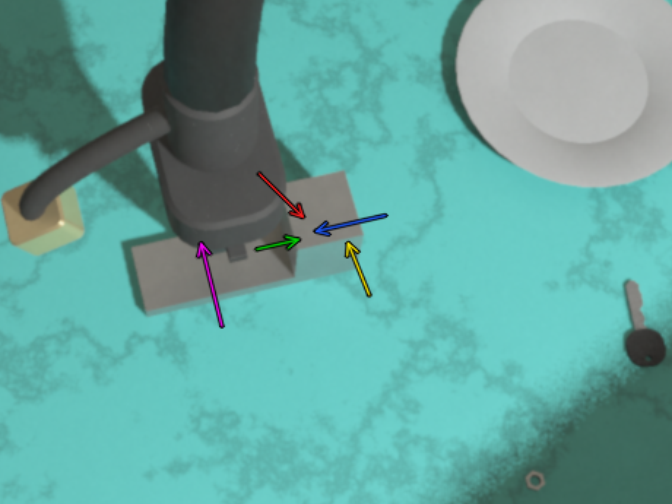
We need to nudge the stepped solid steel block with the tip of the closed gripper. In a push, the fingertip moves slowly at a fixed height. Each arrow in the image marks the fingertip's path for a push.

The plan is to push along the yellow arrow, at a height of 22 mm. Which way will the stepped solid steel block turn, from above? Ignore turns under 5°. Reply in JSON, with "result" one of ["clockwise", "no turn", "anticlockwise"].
{"result": "anticlockwise"}
